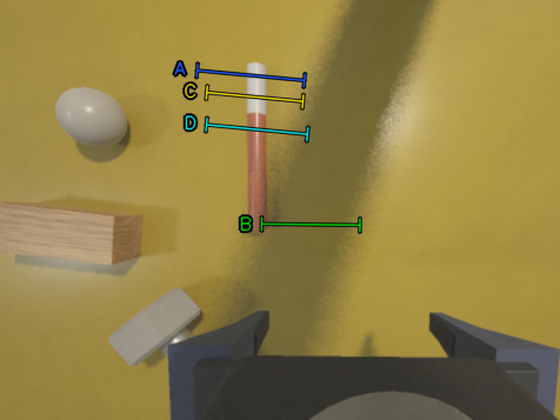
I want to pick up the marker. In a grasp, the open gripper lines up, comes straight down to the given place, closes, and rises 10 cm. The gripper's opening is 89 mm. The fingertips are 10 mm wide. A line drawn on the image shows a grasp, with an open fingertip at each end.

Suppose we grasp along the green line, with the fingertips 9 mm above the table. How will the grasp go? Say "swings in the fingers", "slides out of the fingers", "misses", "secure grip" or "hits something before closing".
hits something before closing
